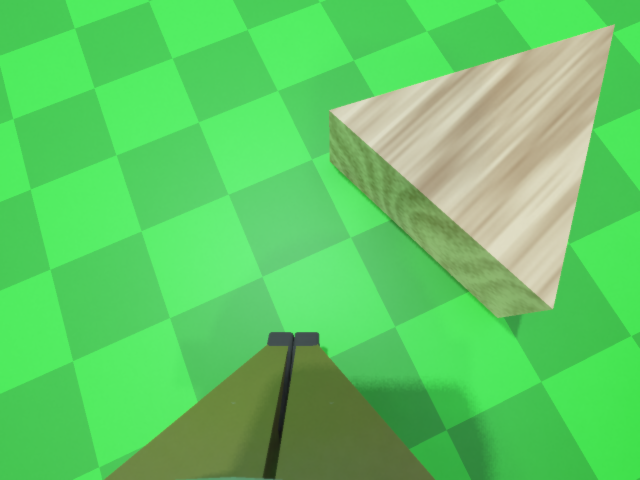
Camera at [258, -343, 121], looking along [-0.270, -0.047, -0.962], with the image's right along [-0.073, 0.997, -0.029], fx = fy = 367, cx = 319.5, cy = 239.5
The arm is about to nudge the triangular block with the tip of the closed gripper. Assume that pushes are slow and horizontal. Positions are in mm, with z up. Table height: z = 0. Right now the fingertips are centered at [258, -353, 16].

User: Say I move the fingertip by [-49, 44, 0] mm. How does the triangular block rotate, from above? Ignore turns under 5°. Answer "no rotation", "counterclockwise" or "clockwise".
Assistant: no rotation

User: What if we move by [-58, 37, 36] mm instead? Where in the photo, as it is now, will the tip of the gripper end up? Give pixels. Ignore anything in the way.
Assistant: [468, 80]
